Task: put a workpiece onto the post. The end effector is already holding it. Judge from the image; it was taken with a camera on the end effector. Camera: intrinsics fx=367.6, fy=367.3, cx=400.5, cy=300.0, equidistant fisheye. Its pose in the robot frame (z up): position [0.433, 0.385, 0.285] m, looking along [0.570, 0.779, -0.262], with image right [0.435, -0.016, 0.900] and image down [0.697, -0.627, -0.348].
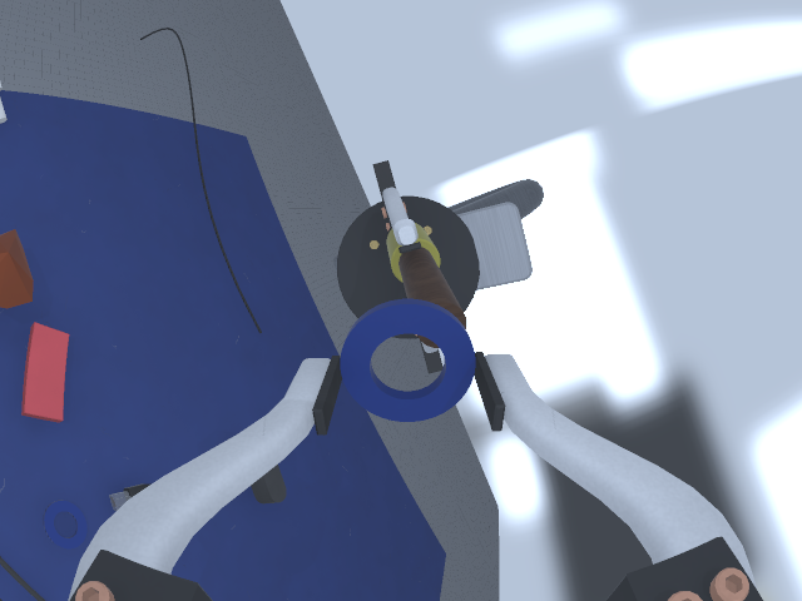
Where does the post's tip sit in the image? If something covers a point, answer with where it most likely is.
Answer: (441, 326)

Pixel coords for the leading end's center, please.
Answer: (407, 360)

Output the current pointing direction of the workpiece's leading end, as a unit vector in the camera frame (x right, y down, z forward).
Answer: [0.01, -0.32, 0.95]

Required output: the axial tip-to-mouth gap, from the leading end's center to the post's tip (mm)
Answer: 2.3 mm

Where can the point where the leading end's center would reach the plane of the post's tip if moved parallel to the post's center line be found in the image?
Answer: (406, 355)

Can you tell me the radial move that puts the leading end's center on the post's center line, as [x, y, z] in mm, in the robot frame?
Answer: [-3.2, 2.7, 11.3]

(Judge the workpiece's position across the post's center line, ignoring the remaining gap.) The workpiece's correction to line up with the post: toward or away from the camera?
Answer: Toward

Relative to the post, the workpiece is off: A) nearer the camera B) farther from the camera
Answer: B

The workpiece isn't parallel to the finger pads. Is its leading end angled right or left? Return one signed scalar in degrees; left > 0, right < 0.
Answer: 0

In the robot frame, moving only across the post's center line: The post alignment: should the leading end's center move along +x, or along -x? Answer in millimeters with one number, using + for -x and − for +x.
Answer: 3.2

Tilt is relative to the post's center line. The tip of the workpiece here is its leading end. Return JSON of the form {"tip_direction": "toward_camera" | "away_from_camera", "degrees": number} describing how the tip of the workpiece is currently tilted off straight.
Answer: {"tip_direction": "away_from_camera", "degrees": 7}

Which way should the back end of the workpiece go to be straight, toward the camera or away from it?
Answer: Away from the camera, by 7°.

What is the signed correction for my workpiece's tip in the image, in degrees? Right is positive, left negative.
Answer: -4°

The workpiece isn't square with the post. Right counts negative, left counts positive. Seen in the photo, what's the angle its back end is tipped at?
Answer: 4°

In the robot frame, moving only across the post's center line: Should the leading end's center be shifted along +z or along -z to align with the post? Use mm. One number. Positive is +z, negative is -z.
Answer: 11.3

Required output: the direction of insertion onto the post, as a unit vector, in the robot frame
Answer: [0.19, 0.97, -0.18]

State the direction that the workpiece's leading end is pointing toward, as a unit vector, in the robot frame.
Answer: [0.32, 0.94, -0.13]

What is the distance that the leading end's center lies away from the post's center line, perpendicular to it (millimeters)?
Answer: 12.0 mm
